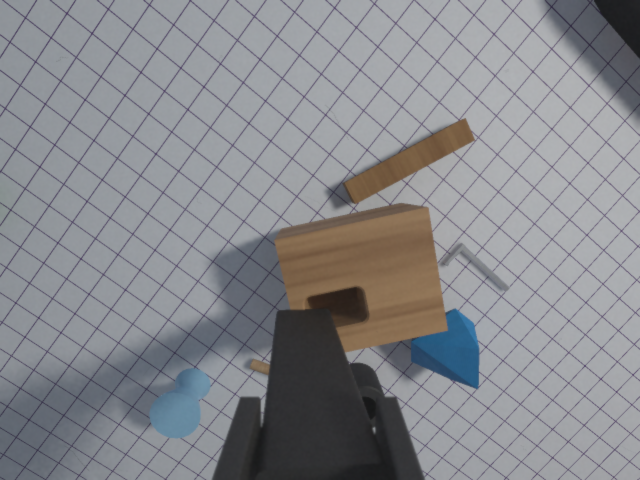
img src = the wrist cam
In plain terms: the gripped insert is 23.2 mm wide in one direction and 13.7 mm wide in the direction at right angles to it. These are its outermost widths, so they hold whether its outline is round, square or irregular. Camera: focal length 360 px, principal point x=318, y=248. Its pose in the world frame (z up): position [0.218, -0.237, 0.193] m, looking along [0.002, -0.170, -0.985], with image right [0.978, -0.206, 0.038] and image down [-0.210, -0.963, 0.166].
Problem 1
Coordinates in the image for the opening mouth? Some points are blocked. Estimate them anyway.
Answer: x=336, y=310
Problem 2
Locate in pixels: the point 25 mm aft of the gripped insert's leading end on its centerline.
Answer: x=306, y=347
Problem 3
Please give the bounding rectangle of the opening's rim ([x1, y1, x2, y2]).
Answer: [302, 286, 368, 334]
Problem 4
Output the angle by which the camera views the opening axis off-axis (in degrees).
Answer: 20
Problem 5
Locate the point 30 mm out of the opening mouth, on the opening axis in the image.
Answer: x=343, y=338
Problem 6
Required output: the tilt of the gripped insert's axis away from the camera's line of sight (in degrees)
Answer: 19
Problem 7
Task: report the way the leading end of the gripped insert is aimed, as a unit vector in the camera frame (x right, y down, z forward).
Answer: [-0.08, -0.12, 0.99]
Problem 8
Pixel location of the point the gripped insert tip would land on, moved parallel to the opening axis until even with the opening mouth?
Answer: x=303, y=322
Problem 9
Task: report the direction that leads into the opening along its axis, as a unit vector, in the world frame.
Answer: [0.00, 0.00, -1.00]
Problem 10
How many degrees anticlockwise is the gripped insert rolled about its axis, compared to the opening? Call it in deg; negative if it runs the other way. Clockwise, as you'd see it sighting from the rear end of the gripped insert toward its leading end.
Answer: -12
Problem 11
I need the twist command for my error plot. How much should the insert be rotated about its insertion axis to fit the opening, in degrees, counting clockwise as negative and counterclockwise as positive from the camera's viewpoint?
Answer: 12°
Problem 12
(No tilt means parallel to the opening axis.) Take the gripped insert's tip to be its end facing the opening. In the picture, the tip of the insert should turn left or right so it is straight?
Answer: right
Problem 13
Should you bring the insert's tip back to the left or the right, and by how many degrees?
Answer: The right, 3°
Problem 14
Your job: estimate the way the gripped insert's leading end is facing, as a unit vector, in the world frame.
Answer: [-0.05, -0.03, -1.00]
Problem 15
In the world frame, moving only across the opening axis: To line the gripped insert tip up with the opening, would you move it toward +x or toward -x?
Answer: +x
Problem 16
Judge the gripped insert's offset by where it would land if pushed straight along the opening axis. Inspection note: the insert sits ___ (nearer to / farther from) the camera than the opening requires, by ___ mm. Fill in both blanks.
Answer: Farther from, 3.9 mm
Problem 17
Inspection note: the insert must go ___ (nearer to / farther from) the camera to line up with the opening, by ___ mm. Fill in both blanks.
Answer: Nearer to, 3.9 mm
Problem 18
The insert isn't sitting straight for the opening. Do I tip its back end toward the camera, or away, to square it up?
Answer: Away
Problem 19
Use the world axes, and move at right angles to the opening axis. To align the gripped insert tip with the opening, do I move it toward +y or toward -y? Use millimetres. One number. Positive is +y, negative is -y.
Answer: 2.5
